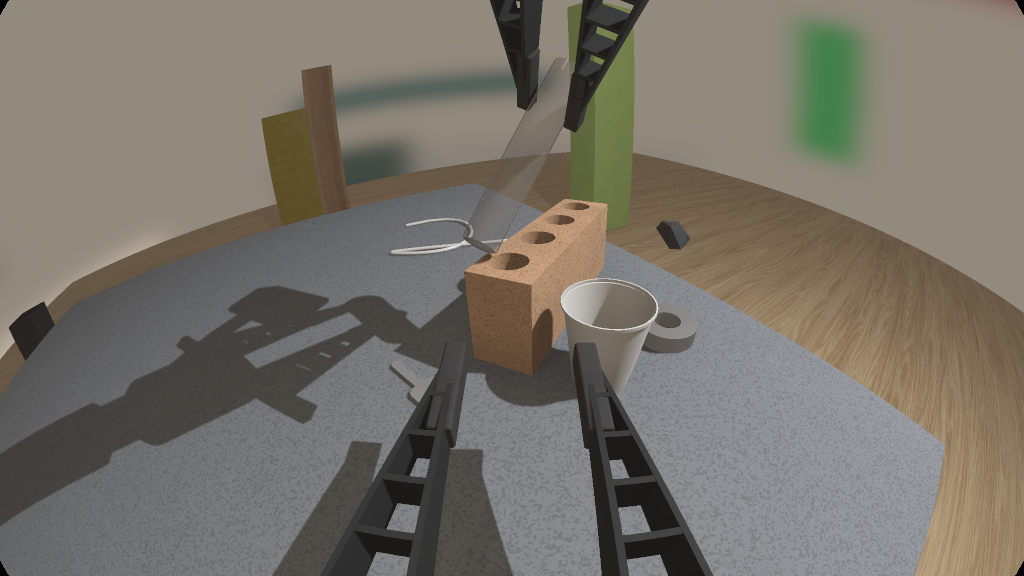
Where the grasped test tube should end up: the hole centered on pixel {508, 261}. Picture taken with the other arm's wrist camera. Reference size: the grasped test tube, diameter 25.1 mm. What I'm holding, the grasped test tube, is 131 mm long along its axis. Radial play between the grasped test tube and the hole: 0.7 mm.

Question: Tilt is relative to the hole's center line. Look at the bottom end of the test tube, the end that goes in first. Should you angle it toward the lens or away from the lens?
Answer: away
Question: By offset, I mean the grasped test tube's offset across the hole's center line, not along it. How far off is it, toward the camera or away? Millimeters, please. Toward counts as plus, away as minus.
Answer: -8 mm
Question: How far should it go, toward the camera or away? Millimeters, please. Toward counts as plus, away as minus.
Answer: +8 mm
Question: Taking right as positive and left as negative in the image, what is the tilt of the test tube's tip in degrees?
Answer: -30.1°
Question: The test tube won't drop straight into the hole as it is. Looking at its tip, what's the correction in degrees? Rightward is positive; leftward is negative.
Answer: +30.1°
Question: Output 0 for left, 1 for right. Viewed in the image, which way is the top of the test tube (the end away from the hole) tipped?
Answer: 1
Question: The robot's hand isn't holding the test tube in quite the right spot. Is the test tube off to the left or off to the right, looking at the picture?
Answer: It's off to the left.
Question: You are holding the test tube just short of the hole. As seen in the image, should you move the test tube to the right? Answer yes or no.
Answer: Yes
